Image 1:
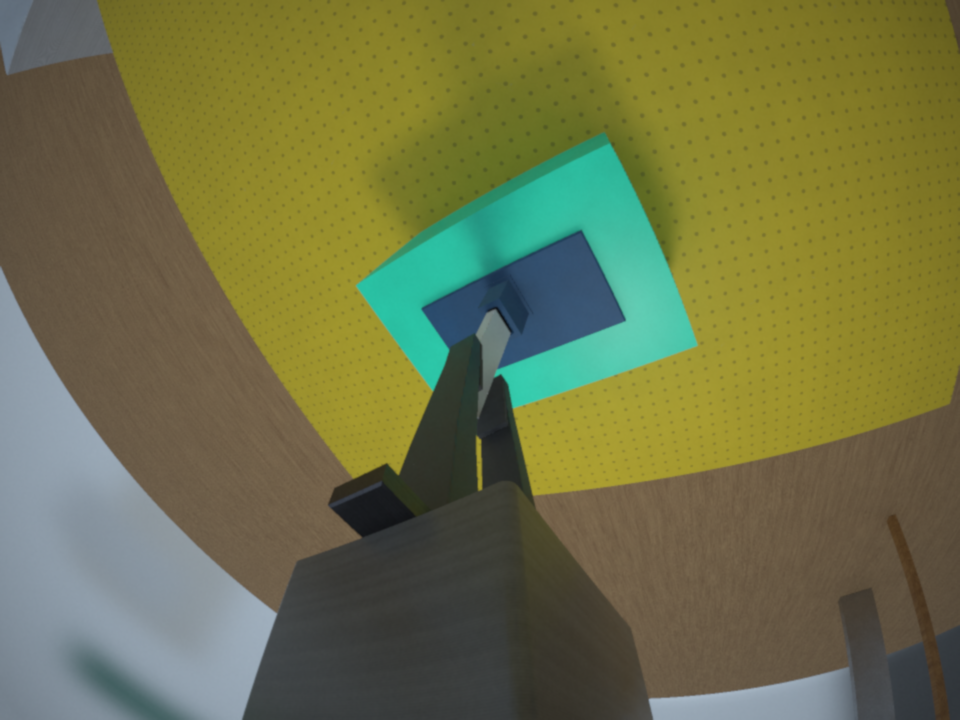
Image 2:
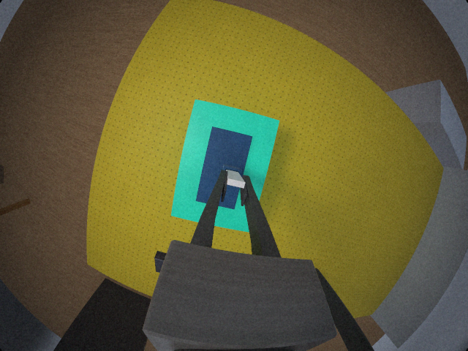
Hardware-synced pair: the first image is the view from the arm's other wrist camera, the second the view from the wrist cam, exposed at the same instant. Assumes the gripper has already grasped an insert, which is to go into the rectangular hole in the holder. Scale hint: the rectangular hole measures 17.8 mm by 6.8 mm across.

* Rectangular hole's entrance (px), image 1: (499, 322)
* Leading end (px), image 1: (498, 323)
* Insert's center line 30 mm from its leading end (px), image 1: (485, 352)
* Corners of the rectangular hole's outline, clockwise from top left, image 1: (486, 311), (496, 306), (512, 332), (502, 336)
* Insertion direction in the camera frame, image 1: [0.25, -0.55, 0.80]
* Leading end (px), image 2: (231, 172)
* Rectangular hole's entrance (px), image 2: (231, 173)
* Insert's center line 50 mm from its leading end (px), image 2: (234, 179)
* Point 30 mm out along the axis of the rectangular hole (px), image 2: (233, 176)
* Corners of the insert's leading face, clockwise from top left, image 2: (226, 169), (238, 172), (237, 176), (225, 173)
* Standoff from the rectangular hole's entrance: 1.6 mm
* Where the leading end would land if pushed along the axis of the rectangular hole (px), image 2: (231, 172)
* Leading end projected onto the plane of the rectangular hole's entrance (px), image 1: (499, 322)
